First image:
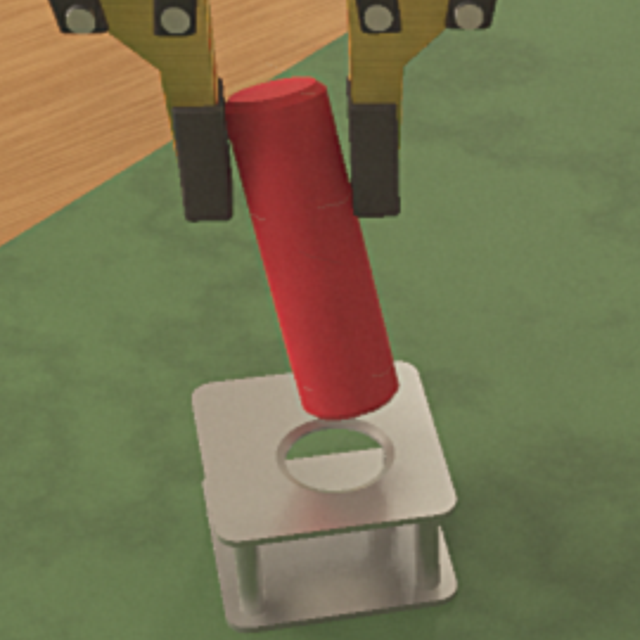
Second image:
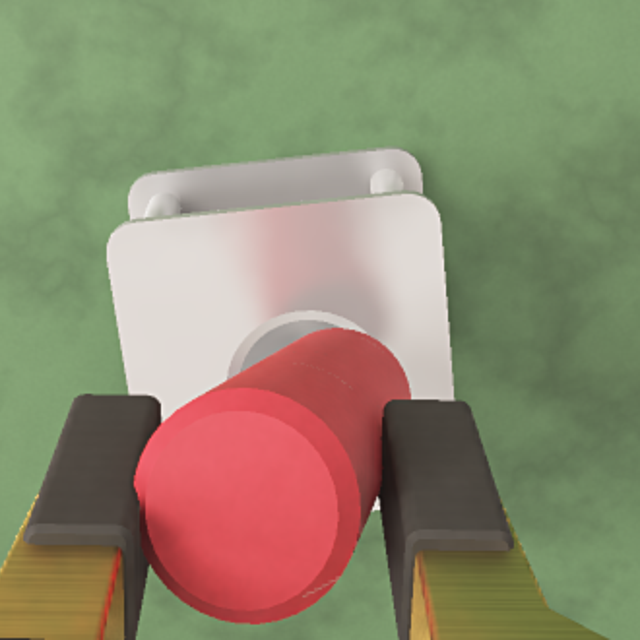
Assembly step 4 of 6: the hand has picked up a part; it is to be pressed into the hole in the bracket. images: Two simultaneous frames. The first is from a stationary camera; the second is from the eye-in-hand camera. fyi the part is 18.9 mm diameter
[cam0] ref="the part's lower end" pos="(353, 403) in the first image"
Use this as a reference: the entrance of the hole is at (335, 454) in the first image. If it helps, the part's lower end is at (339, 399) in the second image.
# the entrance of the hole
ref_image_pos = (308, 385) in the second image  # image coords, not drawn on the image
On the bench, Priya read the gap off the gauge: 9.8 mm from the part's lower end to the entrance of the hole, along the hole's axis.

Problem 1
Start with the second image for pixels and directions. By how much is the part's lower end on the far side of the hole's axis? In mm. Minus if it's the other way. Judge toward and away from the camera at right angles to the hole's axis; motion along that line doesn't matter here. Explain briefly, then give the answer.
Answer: The second image: tip at (339, 399), hole at (308, 385)
The first image: tip at (353, 403), hole at (335, 454)
Let g be the gap along the axis, d the offset away from the second image's camera, and s the offset to the right in the second image
s ≈ 4.2 mm
In the second image it looks 1.9 mm out along the axis: 0.45 g + 0.89 d - 0.02 s = 1.9
In the first image it looks 9.4 mm out along the axis: 0.76 g - 0.64 d + 0.05 s = 9.4
Solving: g = 9.8 mm, d = -2.7 mm
So: -2.7
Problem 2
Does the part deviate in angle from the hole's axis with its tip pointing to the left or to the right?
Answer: Right
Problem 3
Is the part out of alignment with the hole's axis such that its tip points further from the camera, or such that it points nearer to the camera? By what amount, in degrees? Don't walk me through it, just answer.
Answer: Further, 20 deg
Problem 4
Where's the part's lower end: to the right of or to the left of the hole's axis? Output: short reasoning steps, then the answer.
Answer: Tip at (339, 399), hole at (308, 385)
Gap along the axis ≈ 9.8 mm
Pushed straight in, it lands at (336, 366)
Its miss has a component of 29.9 px to the right
Scale that way ≈ 7.19 px/mm
Offset = 29.9 / 7.19 = 4.2 mm
So: Right
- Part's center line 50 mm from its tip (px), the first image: (286, 145)
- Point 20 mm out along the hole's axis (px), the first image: (330, 371)
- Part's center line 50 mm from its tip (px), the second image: (264, 482)
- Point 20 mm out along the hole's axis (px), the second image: (311, 460)
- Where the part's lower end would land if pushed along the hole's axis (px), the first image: (355, 443)
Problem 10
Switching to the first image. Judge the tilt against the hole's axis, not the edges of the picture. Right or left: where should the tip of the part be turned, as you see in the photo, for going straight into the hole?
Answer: left
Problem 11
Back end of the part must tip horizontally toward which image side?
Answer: Right
